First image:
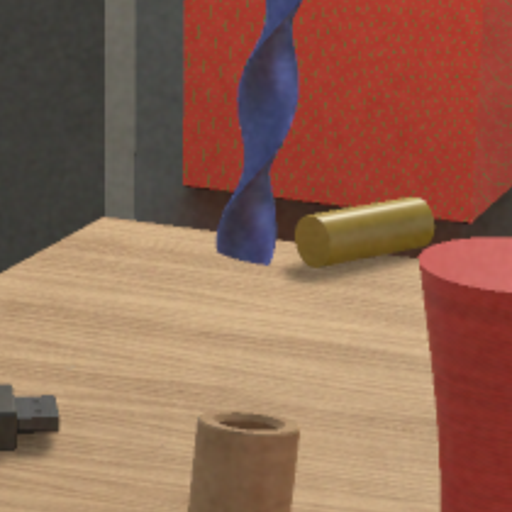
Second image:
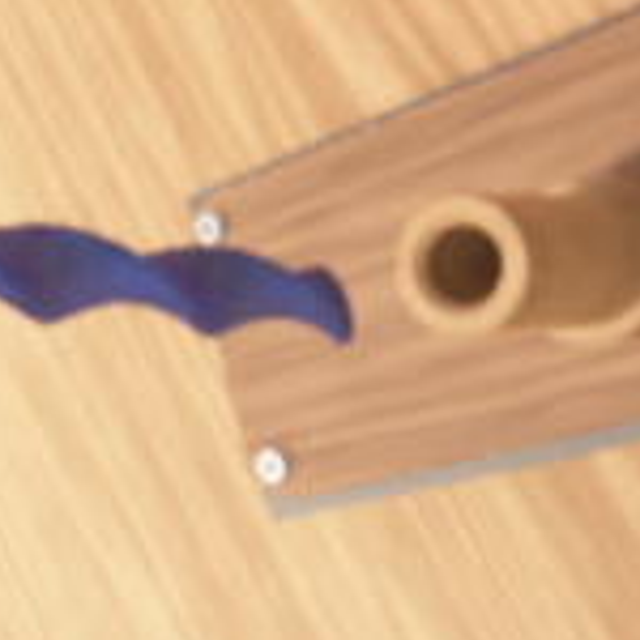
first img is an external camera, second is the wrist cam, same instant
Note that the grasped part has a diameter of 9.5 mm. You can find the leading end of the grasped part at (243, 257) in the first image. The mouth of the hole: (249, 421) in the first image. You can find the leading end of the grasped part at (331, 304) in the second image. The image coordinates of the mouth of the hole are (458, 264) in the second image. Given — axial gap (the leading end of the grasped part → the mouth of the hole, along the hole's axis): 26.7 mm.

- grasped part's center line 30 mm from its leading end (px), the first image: (270, 76)
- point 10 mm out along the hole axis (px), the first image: (255, 362)
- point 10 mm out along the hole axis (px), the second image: (408, 266)
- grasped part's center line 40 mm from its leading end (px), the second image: (76, 277)
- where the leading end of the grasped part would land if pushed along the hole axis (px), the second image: (472, 298)
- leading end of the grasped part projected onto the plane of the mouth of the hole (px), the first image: (226, 416)
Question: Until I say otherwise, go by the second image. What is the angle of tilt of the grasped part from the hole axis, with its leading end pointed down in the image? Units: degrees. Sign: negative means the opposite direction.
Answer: 5
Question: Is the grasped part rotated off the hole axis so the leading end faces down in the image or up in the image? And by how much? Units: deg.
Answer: down, 5°
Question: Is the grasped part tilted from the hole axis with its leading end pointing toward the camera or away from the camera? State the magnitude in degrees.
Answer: away, 1°
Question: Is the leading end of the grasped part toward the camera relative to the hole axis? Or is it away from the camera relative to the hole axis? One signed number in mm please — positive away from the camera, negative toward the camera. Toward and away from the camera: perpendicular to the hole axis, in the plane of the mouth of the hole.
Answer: -1.5
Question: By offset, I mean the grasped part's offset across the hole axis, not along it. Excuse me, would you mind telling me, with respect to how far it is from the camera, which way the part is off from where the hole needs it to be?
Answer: Too near the camera
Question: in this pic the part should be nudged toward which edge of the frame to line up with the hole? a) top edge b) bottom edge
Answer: a
